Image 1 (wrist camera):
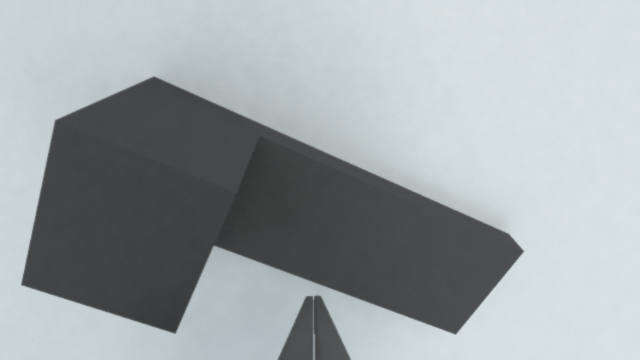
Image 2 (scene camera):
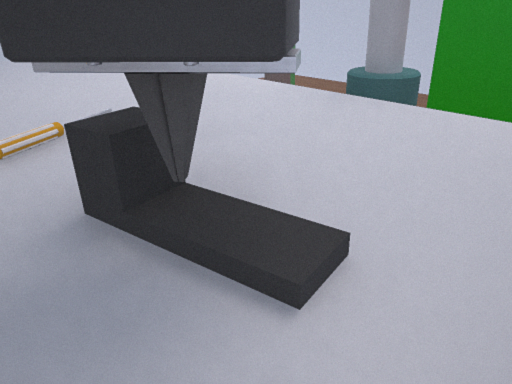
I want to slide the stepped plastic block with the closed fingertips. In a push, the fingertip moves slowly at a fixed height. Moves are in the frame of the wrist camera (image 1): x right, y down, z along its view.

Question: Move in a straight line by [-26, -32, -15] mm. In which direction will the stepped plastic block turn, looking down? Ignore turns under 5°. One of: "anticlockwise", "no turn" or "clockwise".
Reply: no turn
